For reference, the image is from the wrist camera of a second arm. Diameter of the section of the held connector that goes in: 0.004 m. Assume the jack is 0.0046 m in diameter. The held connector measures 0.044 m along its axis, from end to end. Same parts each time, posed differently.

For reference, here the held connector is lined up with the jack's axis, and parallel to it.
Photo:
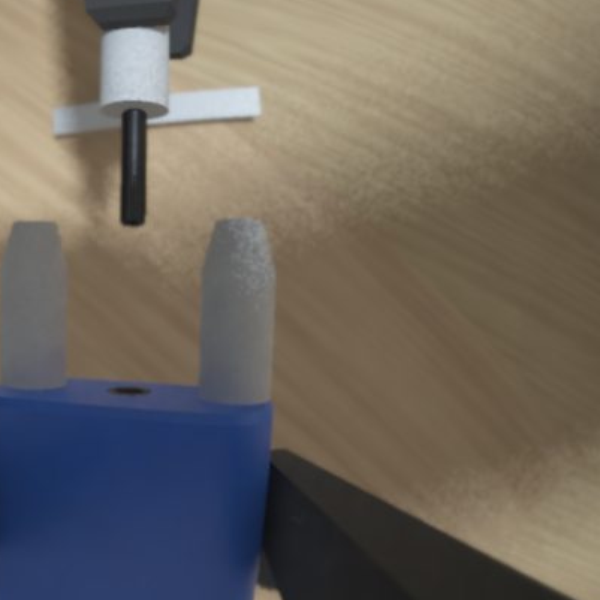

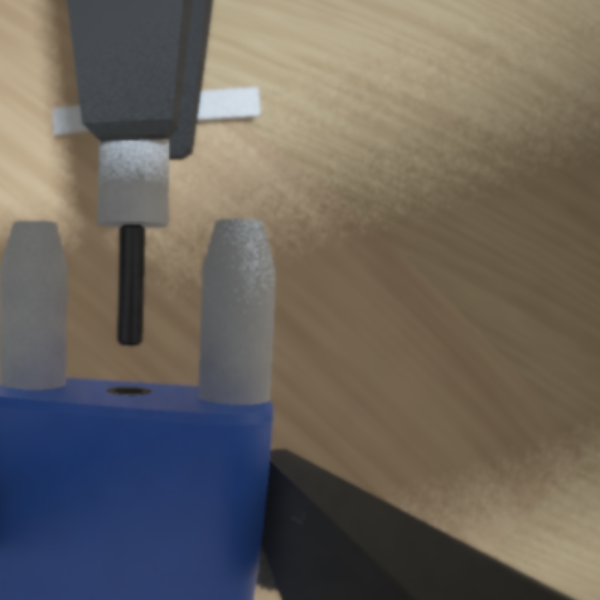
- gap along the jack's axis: 7 mm

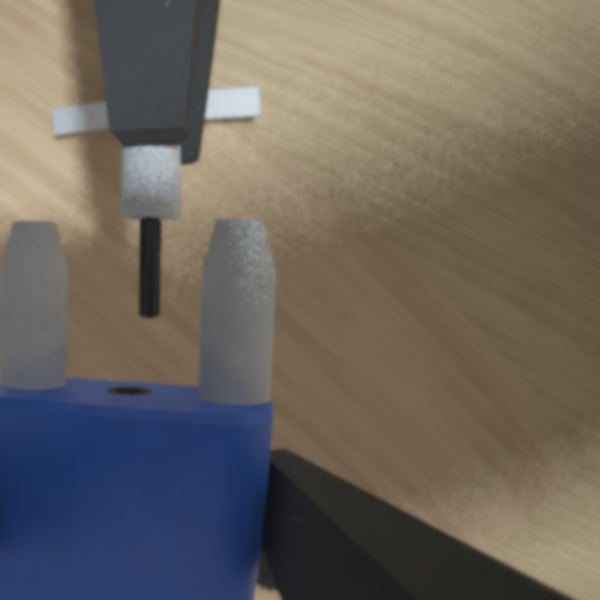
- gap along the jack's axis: 10 mm

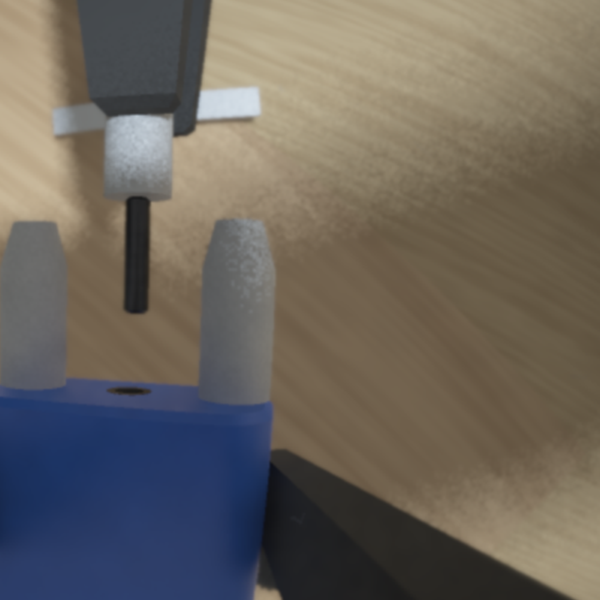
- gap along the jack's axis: 12 mm
